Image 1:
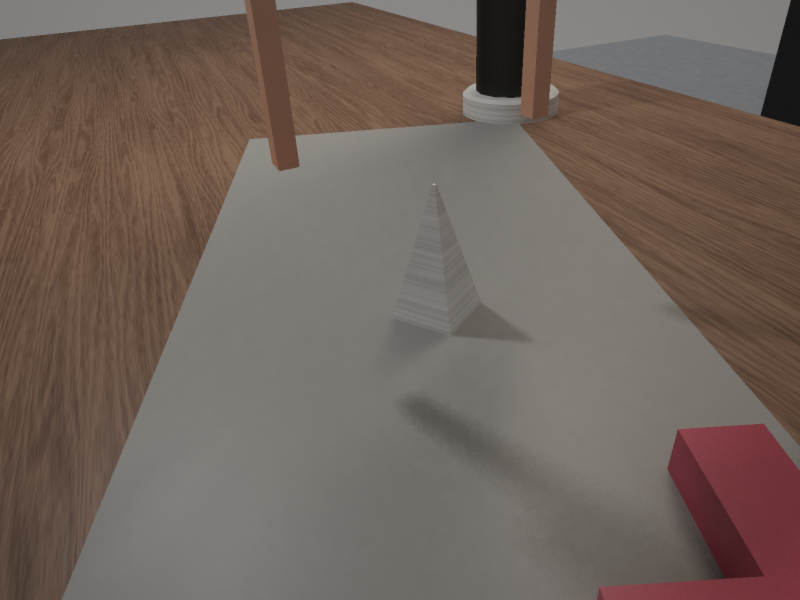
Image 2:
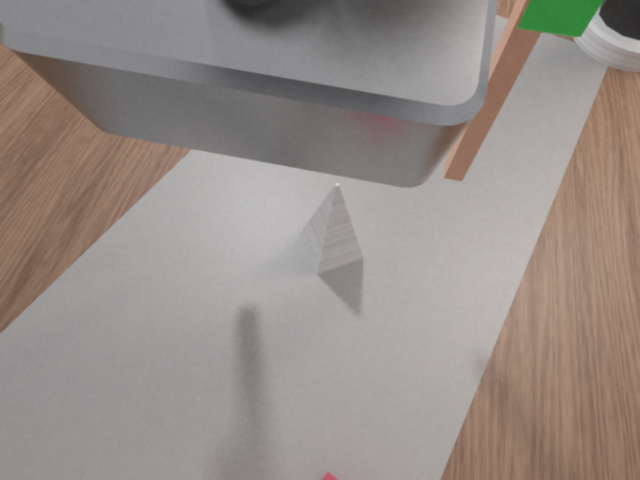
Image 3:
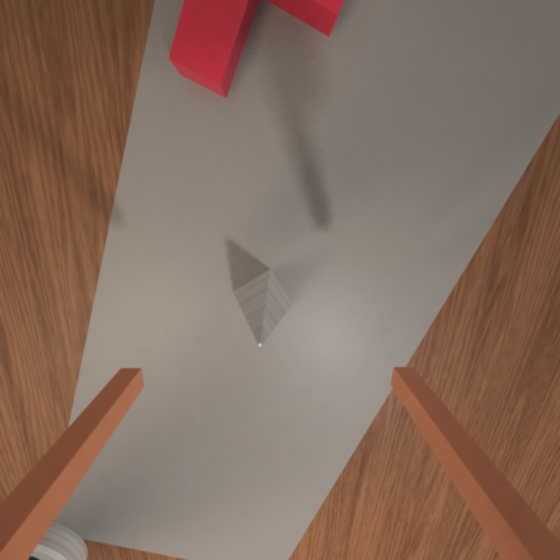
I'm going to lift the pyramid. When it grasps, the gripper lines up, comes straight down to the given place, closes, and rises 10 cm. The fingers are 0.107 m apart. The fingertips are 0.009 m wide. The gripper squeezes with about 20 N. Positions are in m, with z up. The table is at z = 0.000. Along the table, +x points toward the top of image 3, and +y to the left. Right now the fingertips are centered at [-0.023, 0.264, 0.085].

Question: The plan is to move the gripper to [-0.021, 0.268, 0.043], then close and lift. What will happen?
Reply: It's held firmly, and lifts cleanly.
